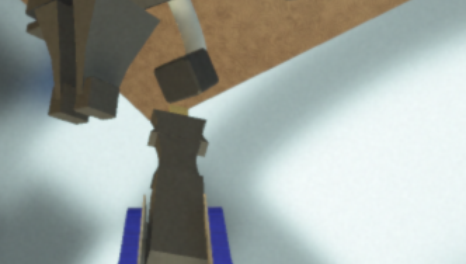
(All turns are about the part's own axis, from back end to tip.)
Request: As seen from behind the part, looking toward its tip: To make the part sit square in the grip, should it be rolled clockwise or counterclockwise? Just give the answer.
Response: Counterclockwise
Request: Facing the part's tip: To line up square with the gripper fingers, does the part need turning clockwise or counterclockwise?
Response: Clockwise
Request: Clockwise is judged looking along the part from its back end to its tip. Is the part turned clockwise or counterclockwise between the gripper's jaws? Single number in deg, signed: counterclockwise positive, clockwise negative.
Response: -12.6
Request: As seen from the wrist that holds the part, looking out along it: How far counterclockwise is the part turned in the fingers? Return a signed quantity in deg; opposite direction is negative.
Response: -12.6
